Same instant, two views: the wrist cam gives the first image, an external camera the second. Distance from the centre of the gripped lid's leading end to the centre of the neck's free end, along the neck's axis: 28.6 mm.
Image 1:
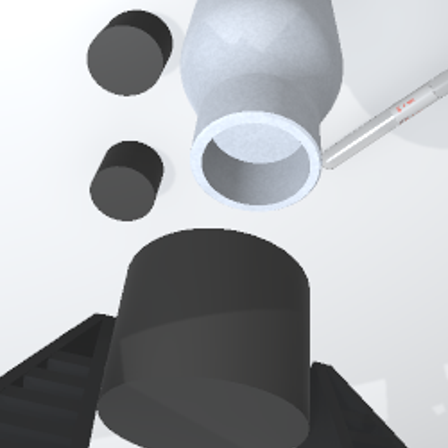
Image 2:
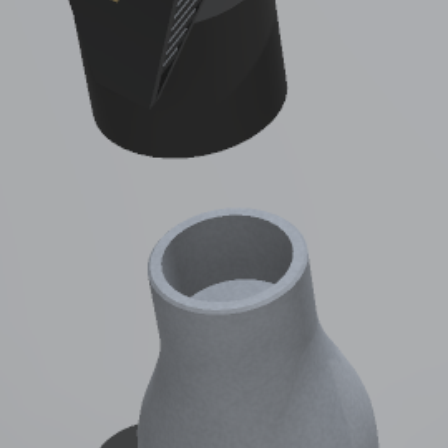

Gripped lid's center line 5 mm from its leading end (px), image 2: x=185, y=72
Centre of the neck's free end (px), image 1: x=255, y=166
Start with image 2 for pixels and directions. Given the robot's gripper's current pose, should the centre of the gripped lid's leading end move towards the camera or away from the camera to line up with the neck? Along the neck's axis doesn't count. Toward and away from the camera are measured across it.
Towards
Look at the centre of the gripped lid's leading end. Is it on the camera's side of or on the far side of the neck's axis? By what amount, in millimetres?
5.7 mm to the far side
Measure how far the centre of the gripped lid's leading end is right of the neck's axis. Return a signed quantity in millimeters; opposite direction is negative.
-1.7
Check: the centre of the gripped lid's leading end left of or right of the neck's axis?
Left
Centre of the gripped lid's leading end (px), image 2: x=189, y=98
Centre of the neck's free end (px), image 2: x=227, y=257
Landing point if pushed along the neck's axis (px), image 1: x=230, y=177
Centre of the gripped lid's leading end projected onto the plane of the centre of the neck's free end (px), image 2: x=213, y=237
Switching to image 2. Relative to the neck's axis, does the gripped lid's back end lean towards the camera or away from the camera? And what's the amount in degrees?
0°
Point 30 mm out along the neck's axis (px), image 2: x=202, y=110
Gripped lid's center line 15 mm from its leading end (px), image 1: x=208, y=368
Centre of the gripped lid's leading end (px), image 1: x=217, y=290
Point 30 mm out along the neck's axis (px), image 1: x=247, y=287
